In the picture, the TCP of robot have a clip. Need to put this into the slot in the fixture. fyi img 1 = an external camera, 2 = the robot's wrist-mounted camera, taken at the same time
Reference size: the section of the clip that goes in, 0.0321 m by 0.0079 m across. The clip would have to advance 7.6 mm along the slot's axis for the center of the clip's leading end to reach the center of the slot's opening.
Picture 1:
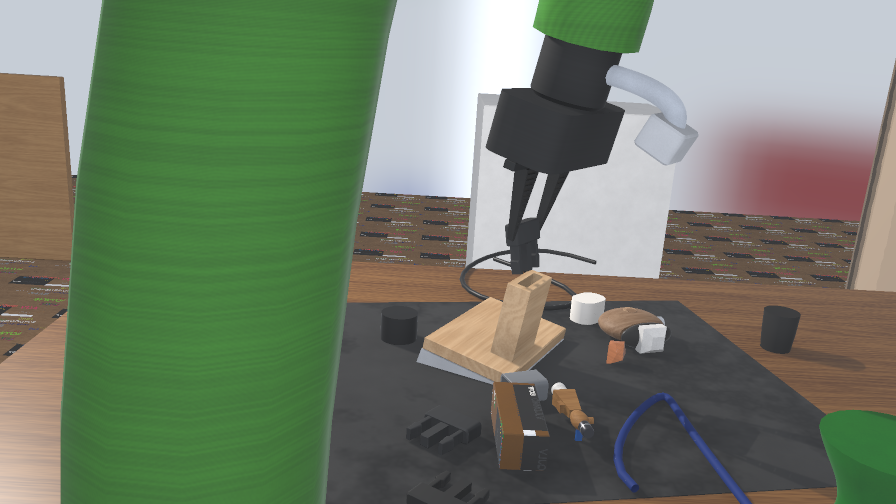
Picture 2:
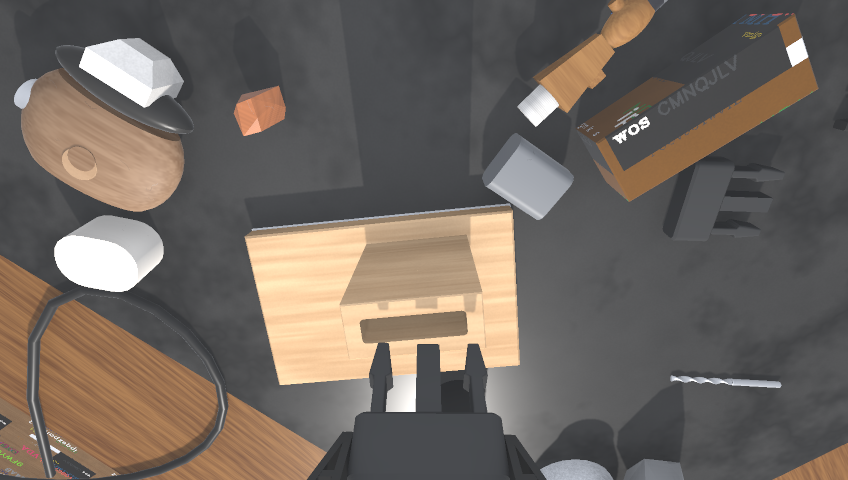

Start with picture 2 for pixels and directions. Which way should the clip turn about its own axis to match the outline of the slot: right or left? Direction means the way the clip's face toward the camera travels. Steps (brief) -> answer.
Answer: Across its leading end, its midline runs from (378, 351) to (477, 352)
Matched to the slot, that would run from (379, 354) to (478, 348)
So it's rolled about 6° right
Answer: Left
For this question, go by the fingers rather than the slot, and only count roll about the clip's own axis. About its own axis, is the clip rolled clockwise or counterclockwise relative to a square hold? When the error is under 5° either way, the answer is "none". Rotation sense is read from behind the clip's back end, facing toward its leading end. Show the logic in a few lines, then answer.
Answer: Across its leading end, its midline runs from (378, 351) to (477, 352)
Square in the fingers, that would run from (378, 351) to (477, 352)
So it's rolled about 0°
Answer: none
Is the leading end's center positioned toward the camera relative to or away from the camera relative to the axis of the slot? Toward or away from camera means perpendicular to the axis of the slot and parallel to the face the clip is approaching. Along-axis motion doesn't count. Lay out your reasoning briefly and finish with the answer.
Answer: Picture 2: leading end at (428, 351), slot at (413, 327)
Picture 1: leading end at (525, 270), slot at (530, 280)
Let g be the gap along the axis, d the offset away from picture 2's camera, and s the offset to the right in picture 2
s ≈ 4.5 mm
In picture 2 it looks 6.6 mm out along the axis: 0.48 g + 0.88 d - 0.03 s = 6.6
In picture 1 it looks 6.1 mm out along the axis: 0.93 g + 0.16 d - 0.33 s = 6.1
Solving: g = 7.5 mm, d = 3.5 mm
Answer: Away
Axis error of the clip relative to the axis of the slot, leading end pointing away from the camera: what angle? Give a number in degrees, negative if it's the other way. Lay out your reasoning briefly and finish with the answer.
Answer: If it were straight, the clip would be seen about 32° from end-on
It's seen about 52° from end-on
Its back end leans 52 - 32 = 20° away from the camera, so its leading end points toward the camera
Answer: -20
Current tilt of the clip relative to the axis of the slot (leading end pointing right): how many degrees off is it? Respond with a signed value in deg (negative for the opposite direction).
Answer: -1
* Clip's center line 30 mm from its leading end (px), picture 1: (522, 231)
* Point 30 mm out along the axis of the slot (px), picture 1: (540, 243)
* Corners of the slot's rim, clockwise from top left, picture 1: (516, 283), (533, 272), (543, 276), (527, 287)
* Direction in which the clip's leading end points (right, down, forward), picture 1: [0.09, 0.98, 0.17]
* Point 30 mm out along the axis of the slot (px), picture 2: (409, 389)
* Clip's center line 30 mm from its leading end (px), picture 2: (428, 455)
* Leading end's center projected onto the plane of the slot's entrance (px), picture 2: (428, 338)
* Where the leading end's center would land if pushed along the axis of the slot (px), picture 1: (523, 279)
